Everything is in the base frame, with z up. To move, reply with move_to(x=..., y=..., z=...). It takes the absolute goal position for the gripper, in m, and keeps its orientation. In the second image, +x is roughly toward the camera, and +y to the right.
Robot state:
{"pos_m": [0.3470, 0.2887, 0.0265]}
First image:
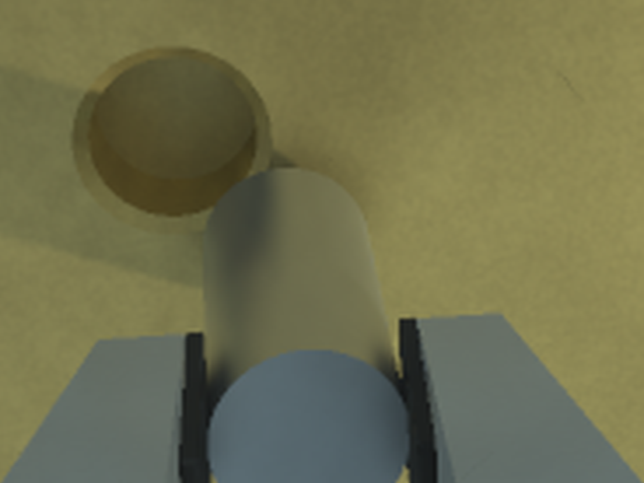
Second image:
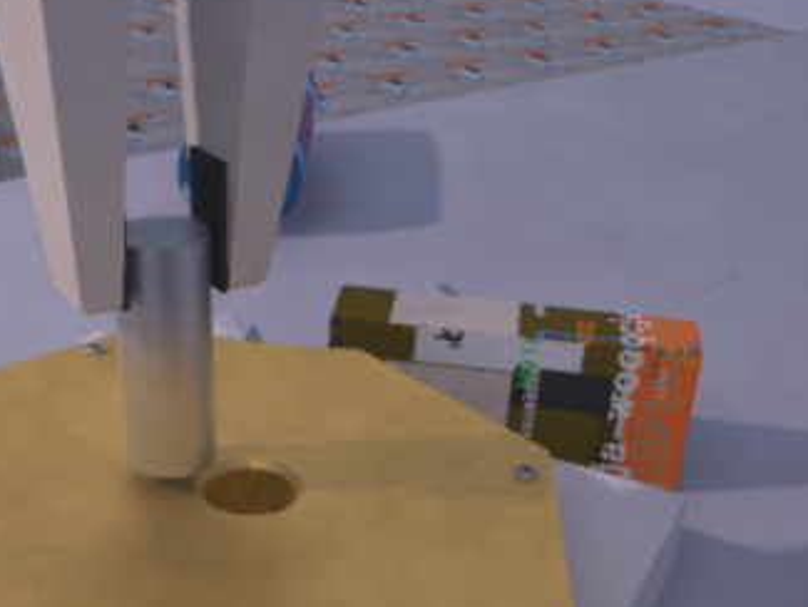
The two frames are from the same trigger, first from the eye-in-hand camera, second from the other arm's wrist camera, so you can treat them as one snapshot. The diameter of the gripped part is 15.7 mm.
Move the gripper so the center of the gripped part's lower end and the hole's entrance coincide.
move_to(x=0.3498, y=0.3026, z=0.0232)
